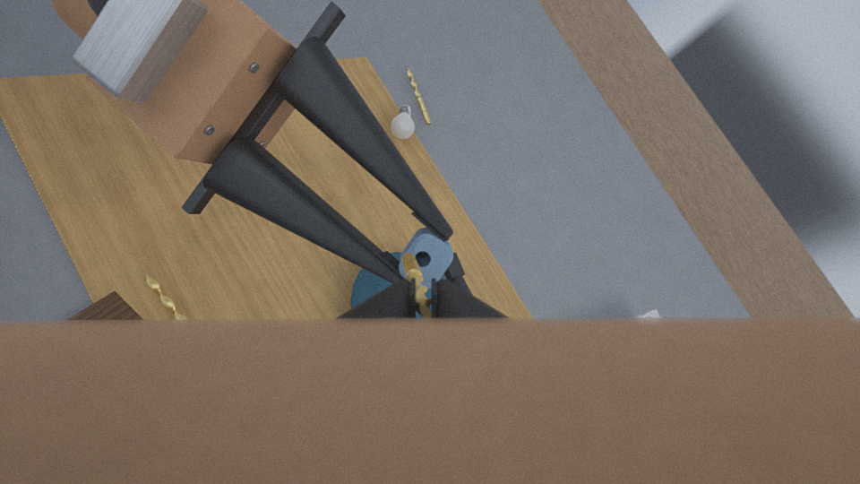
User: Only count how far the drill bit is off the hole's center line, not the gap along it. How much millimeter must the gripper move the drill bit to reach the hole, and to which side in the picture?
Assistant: 6.1 mm to the right
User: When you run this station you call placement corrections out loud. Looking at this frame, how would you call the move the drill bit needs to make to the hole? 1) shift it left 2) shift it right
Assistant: 2
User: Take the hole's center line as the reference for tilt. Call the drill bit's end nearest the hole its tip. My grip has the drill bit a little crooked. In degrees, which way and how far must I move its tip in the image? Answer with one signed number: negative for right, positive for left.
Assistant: -5°
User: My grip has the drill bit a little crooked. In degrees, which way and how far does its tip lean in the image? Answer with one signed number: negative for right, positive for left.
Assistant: 5°
